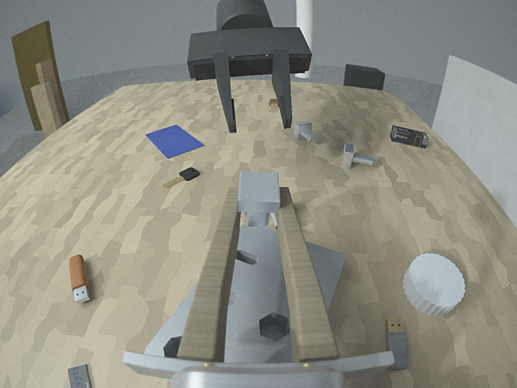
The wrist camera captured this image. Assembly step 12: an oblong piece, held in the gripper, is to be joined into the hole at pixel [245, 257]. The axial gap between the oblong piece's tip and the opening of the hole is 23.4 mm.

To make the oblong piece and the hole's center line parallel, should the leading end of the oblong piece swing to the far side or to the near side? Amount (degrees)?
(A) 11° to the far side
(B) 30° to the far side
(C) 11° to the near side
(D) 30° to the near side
C
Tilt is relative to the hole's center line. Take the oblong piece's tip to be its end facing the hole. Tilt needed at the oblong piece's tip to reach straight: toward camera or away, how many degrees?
Toward, 11°
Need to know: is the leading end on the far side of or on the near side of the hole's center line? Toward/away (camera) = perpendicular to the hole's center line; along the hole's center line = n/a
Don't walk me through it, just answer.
Far side
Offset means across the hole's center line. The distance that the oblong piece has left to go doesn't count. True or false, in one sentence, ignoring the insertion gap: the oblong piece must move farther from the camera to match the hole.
False, it must not move farther from the camera.
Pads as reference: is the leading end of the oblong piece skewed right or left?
Left
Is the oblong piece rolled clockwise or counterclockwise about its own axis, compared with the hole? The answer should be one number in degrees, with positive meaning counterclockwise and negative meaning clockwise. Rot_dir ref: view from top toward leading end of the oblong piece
+26
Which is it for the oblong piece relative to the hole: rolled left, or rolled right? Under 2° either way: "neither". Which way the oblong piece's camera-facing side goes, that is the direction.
Right
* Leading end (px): (256, 222)
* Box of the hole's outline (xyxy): [233, 250, 258, 264]
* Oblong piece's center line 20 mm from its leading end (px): (257, 204)
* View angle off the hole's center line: 39°
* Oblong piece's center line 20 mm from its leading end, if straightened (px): (256, 200)
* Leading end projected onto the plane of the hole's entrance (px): (256, 244)
